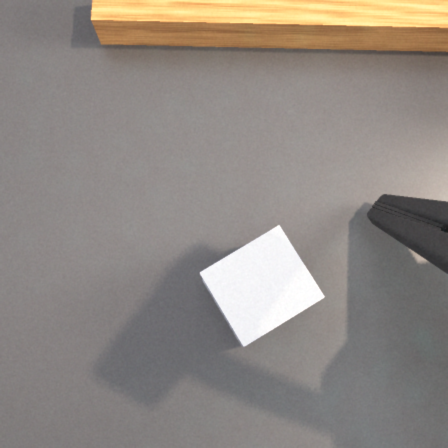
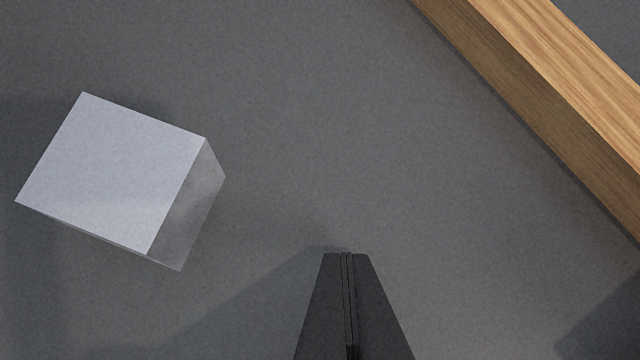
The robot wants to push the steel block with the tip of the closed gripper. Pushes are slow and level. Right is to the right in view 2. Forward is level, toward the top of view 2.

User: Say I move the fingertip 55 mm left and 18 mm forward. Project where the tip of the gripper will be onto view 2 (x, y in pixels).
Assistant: (166, 201)

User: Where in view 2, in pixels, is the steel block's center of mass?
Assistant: (134, 187)

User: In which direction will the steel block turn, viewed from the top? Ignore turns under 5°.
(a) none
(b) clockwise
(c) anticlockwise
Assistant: a
